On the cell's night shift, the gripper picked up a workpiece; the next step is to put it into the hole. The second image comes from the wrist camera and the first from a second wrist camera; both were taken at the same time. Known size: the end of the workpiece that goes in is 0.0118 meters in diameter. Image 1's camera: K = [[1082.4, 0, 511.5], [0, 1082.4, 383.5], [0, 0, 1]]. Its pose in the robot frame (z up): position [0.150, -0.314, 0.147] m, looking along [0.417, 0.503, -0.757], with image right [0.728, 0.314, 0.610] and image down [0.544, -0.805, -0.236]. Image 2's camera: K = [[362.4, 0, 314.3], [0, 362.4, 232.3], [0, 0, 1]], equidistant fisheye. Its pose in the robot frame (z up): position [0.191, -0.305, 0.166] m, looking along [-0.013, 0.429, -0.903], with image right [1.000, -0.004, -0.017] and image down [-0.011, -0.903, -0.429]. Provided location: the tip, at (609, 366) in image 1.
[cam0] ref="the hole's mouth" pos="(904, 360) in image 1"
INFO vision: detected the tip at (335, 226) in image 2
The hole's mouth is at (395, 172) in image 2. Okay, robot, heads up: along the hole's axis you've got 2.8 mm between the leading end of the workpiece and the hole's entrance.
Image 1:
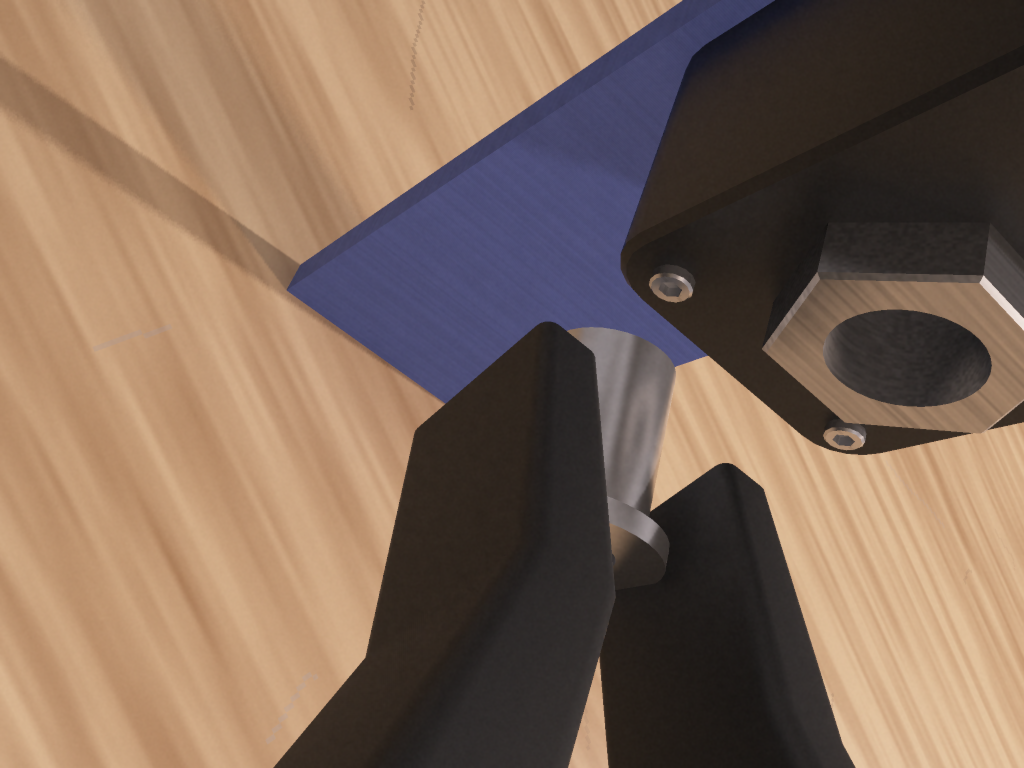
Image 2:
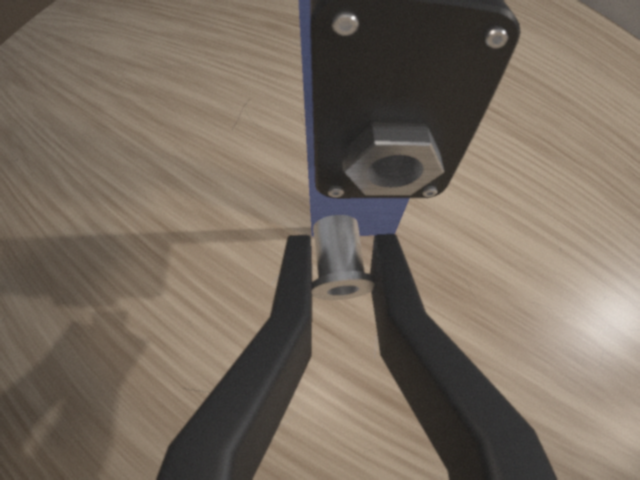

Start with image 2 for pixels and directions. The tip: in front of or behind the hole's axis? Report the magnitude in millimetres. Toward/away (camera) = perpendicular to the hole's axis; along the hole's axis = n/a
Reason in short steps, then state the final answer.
Image 2: tip at (335, 226), hole at (395, 172)
Image 1: tip at (609, 366), hole at (904, 360)
Let g be the gap along the axis, d the offset away from image 2's camera, and s the offset to the right in image 2
s ≈ -15.4 mm
In image 2 it looks 11.9 mm out along the axis: 0.83 g + 0.56 d + 0.06 s = 11.9
In image 1 it looks -24.3 mm across the axis (right is positive): -0.69 d + 0.72 s = -24.3
Solving: g = 2.5 mm, d = 19.1 mm
Answer: 19.1 mm behind
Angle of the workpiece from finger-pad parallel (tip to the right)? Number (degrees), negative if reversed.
-5
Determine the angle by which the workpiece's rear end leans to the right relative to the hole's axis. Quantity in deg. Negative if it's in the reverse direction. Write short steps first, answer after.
Tip at (335, 226)
10 mm back along its center line: (339, 260)
If it were straight, that would be at (336, 261)
The difference has a component of 3.3 px to the right
At about 3.93 px/mm, that's 3.3 / 3.93 = 0.8 mm
Its rear end leans asin(0.8 / 10) = 5° that way, so its tip points to the left
Answer: 5
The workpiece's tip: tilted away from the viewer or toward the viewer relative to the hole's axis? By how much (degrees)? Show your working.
Tip at (335, 226)
10 mm back along its center line: (339, 260)
If it were straight, that would be at (336, 261)
The difference has a component of 0.3 px toward the viewer
At about 1.44 px/mm, that's 0.3 / 1.44 = 0.2 mm
Its rear end leans asin(0.2 / 10) = 1° that way, so its tip points away from the viewer
Answer: 1° away
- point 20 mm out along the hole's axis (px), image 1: (867, 584)
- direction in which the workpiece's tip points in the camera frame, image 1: [0.24, -0.84, 0.49]
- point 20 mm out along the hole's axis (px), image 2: (405, 256)
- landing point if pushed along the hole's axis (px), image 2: (335, 216)
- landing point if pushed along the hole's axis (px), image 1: (618, 341)
